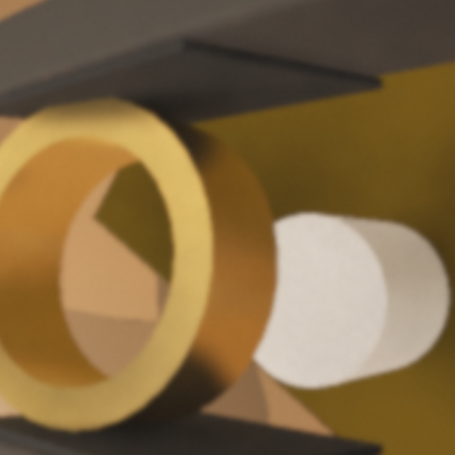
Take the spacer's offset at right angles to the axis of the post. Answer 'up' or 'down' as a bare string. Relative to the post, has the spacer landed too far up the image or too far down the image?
up
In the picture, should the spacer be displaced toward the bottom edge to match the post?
Yes
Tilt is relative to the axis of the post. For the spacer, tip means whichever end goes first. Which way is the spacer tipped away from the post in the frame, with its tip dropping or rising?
dropping
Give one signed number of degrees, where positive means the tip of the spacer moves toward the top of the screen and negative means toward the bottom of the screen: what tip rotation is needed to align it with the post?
5
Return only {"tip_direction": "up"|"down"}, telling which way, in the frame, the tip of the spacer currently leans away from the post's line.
{"tip_direction": "down"}
